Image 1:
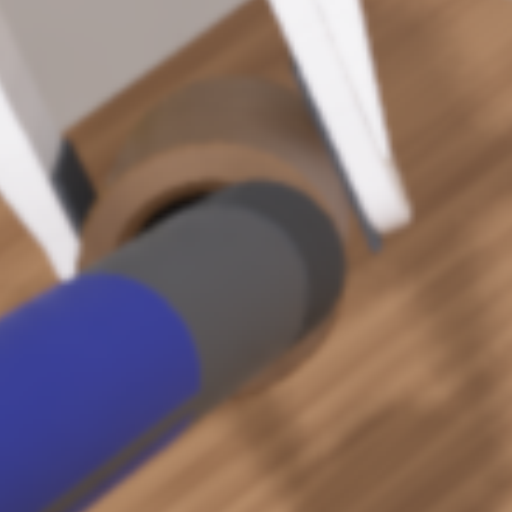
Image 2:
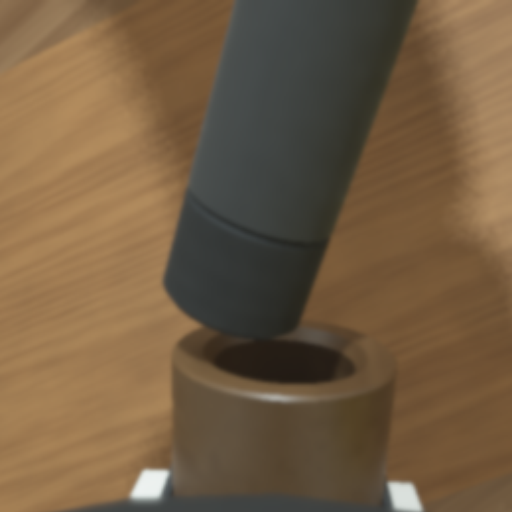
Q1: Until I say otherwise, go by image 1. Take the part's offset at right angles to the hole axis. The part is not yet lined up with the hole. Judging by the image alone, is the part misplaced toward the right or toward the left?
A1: Toward the right
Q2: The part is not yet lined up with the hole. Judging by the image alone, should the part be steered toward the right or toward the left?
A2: Toward the left
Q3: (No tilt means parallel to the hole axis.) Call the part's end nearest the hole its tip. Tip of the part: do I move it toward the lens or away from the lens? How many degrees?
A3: Away from the lens, 2°
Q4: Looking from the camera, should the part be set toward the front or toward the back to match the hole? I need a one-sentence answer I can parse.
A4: It should be set toward the back.
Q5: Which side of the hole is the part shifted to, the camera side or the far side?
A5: The camera side, 4.3 mm.
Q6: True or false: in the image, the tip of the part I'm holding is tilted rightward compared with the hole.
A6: True
